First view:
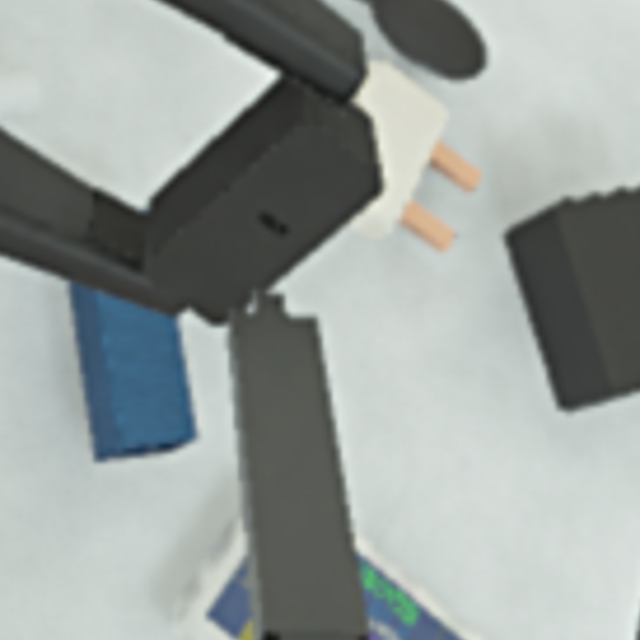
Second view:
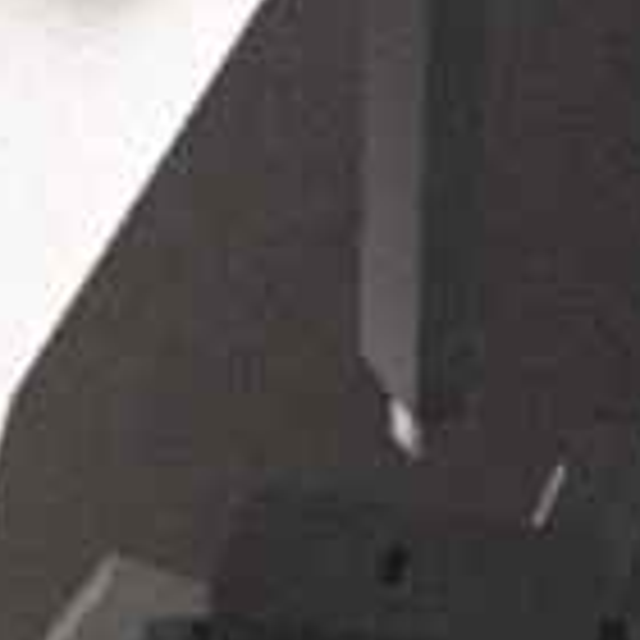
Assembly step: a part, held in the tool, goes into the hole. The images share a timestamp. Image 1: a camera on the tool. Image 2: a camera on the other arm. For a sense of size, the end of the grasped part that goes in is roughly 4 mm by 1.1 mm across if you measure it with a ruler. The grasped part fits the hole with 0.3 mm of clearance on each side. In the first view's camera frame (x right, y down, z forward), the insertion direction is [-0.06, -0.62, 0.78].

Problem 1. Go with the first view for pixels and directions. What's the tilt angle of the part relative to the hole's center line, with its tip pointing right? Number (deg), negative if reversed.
-3

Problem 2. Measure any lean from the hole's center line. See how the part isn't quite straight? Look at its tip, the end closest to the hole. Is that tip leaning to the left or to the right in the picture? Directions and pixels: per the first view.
Left

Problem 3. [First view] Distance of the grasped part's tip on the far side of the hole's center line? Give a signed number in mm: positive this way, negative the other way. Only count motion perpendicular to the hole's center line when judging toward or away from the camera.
1

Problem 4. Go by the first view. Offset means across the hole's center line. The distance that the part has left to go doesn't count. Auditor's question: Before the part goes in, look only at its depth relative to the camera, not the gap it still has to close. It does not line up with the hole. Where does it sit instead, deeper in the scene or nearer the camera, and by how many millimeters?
Deeper in the scene, 1 mm

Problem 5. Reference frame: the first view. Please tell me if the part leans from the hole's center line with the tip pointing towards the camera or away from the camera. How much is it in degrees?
Towards, 4°

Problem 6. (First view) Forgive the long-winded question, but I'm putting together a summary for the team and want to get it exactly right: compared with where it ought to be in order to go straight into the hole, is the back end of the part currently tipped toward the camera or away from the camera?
Away

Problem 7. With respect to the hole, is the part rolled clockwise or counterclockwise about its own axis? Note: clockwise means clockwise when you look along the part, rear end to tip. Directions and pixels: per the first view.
Counterclockwise

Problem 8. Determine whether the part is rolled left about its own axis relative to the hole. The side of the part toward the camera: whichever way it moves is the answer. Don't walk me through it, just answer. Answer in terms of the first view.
Yes
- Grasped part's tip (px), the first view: (268, 294)
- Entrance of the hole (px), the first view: (272, 224)
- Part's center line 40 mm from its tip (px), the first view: (301, 556)
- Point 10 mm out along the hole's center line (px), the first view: (274, 270)
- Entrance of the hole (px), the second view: (393, 564)
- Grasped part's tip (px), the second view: (410, 442)
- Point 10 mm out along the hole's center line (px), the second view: (393, 476)
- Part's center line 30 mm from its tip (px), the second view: (421, 74)
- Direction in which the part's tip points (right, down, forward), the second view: [-0.02, 0.84, 0.54]
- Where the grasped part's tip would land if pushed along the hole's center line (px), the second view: (409, 565)
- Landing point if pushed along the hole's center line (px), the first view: (265, 230)

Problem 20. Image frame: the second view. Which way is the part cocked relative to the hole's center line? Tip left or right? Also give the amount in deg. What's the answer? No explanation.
Left, 1°
